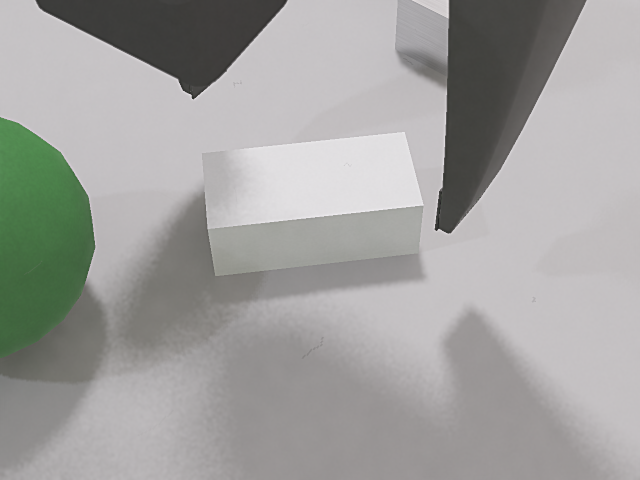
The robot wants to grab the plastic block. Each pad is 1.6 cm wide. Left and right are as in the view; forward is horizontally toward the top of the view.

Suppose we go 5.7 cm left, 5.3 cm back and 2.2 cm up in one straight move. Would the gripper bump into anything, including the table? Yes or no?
Yes
